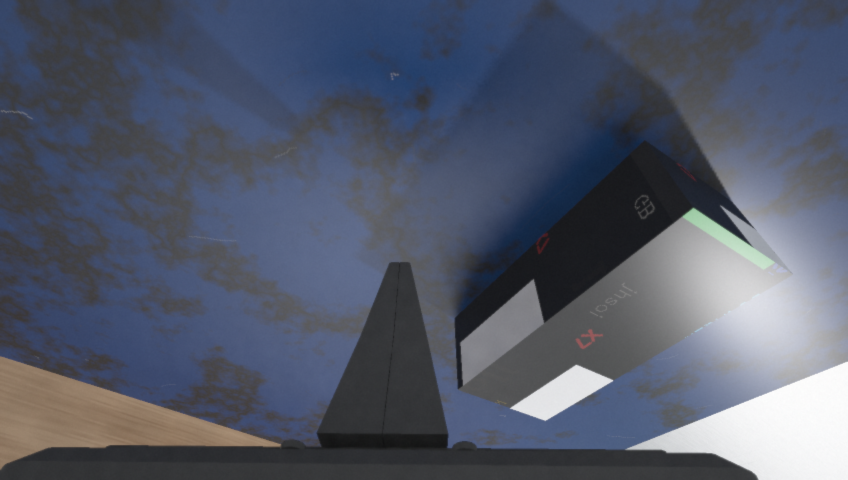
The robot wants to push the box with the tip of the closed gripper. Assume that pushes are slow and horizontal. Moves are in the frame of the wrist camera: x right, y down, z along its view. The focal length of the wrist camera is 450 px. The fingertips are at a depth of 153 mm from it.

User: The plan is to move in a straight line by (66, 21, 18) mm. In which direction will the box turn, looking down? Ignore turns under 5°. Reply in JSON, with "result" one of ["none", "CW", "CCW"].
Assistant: {"result": "none"}

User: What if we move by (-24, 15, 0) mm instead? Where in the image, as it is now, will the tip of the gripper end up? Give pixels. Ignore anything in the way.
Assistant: (329, 309)
